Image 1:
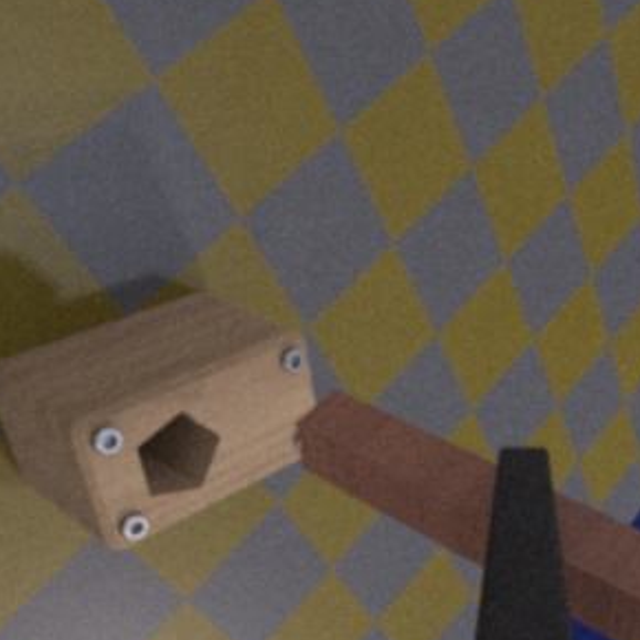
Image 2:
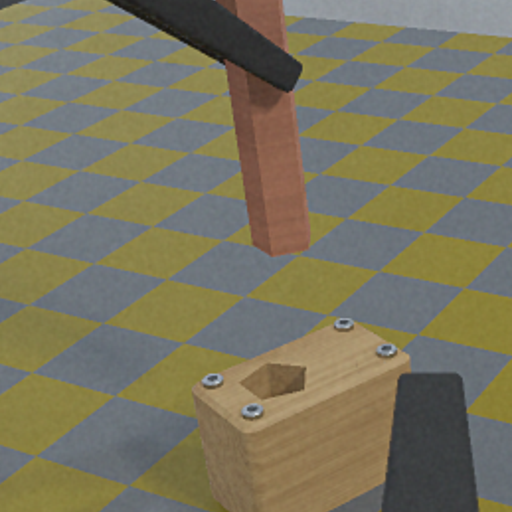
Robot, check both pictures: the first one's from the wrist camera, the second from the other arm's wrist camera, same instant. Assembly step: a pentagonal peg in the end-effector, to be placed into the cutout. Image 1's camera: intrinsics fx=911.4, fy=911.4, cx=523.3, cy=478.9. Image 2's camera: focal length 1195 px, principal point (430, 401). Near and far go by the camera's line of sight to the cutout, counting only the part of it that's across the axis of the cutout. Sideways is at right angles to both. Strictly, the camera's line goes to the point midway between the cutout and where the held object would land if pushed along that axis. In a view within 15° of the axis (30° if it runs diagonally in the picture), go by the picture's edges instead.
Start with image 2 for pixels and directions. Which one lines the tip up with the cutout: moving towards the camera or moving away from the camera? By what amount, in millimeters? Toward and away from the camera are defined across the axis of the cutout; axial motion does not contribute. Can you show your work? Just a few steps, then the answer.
Image 2: tip at (284, 243), cutout at (275, 380)
Image 1: tip at (328, 431), cutout at (179, 456)
Let g be the gap along the axis, d the offset away from image 2's camera, and s the offset to the right in image 2
s ≈ 7.6 mm
In image 2 it looks 36.4 mm out along the axis: 0.85 g + 0.52 d - 0.01 s = 36.4
In image 1 it looks -18.7 mm across the axis (down is positive): -0.91 d - 0.42 s = -18.7
Solving: g = 32.5 mm, d = 17.0 mm
=> towards, 17.0 mm

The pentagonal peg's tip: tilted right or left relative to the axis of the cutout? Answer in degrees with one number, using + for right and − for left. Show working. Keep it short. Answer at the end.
Tip at (284, 243)
50 mm back along its center line: (259, 60)
If it were straight, that would be at (259, 60)
The difference has a component of 0.0 px left
At about 4.06 px/mm, that's 0.0 / 4.06 = 0.0 mm
Its rear end leans asin(0.0 / 50) = 0° that way
=> 0
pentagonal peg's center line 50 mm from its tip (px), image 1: (527, 532)
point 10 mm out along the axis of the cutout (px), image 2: (270, 348)
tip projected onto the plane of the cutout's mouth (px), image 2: (298, 345)
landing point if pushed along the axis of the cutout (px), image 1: (230, 381)
